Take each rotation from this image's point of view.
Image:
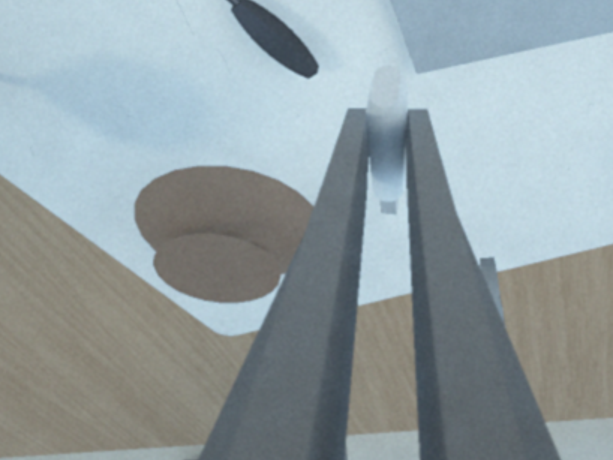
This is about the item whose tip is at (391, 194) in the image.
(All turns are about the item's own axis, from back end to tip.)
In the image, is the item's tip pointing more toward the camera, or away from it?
away

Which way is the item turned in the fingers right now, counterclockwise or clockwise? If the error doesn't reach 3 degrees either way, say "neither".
clockwise

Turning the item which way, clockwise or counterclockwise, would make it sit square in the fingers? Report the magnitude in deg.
counterclockwise, 6 degrees
